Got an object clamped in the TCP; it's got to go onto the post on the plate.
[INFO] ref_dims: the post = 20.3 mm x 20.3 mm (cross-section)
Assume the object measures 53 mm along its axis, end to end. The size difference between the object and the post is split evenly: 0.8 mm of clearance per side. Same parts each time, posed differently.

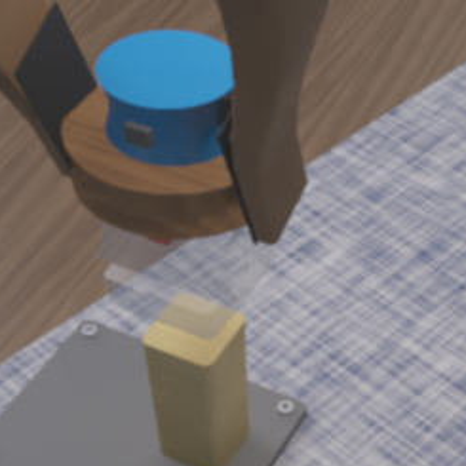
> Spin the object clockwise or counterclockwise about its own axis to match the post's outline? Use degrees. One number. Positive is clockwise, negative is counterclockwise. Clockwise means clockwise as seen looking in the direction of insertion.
0
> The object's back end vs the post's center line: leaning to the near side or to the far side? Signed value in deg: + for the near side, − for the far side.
0

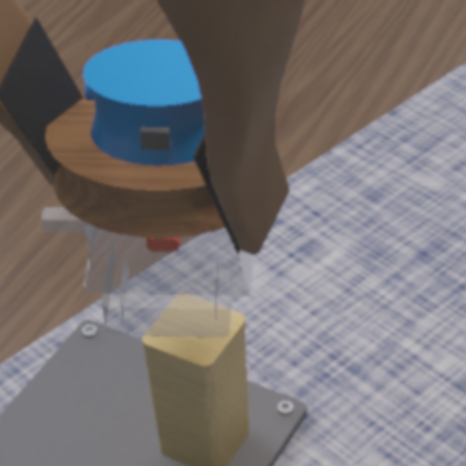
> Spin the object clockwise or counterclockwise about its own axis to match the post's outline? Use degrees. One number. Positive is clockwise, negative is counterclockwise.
28
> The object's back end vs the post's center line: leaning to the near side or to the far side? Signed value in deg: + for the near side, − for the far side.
-4

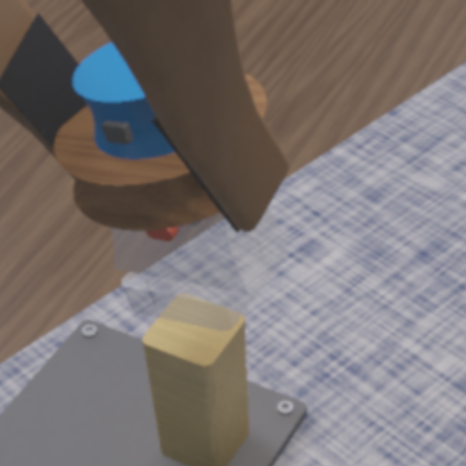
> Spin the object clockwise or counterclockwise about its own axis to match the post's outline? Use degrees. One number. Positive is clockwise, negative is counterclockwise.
-1
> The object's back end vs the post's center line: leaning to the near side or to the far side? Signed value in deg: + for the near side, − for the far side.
-5

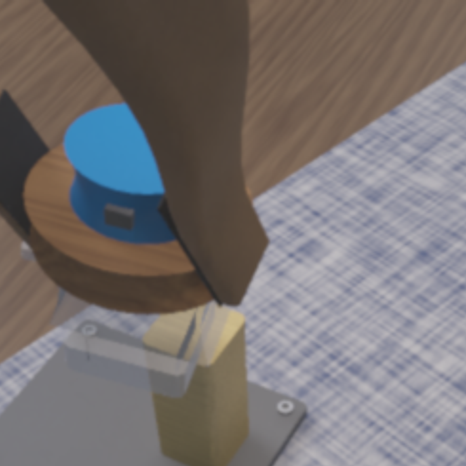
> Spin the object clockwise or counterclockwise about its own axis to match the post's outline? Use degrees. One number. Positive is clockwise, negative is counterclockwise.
14
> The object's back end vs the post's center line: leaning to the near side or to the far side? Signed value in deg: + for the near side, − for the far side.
3

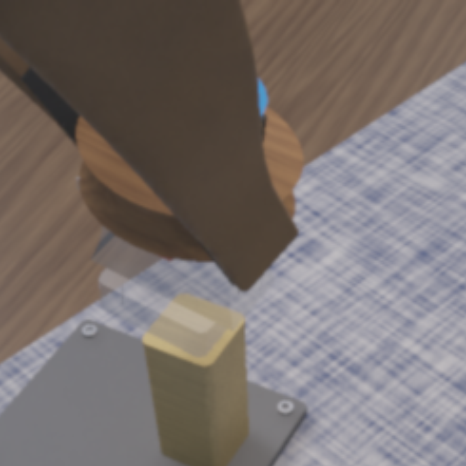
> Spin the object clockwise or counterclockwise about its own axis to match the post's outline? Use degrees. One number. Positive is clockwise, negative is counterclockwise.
-1
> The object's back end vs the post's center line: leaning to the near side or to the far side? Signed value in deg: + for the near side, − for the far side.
3

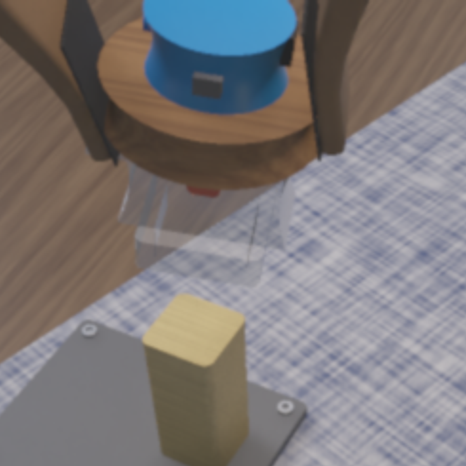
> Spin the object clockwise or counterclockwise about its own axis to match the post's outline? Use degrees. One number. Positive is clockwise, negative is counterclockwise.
20
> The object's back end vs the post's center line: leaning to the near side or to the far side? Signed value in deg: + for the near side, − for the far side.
4

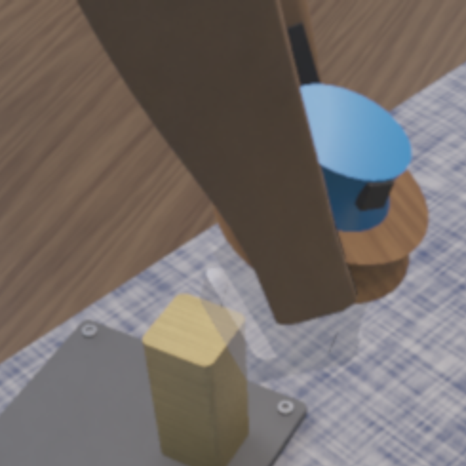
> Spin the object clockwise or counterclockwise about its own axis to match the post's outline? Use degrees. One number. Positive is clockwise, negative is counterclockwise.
-34
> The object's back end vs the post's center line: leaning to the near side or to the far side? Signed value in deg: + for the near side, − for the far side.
1

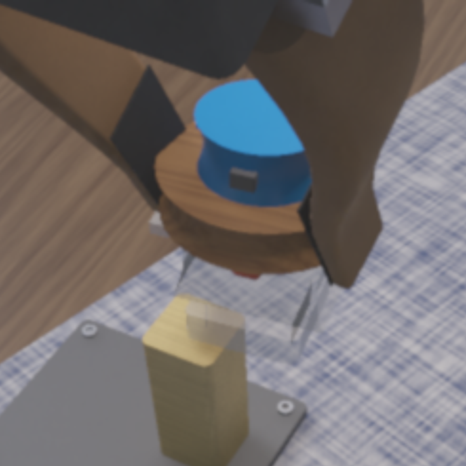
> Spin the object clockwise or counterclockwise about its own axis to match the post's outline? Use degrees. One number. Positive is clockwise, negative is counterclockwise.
9
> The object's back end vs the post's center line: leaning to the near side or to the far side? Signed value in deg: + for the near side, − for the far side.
0
